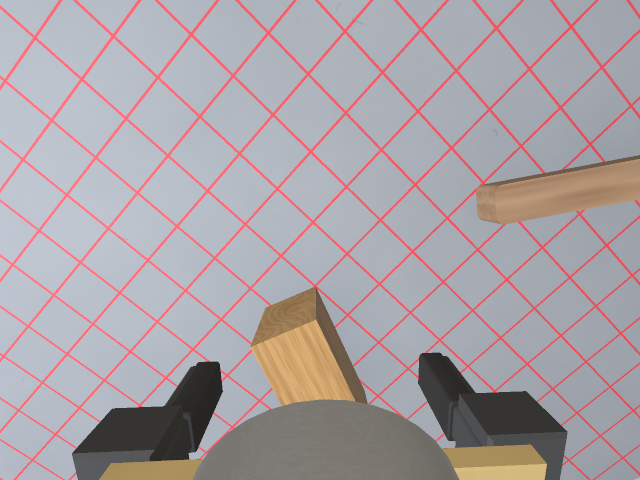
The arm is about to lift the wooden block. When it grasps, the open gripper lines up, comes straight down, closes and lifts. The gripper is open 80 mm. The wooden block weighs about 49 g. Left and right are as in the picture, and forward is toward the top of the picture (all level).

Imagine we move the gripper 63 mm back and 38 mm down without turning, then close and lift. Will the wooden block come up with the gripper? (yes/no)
no
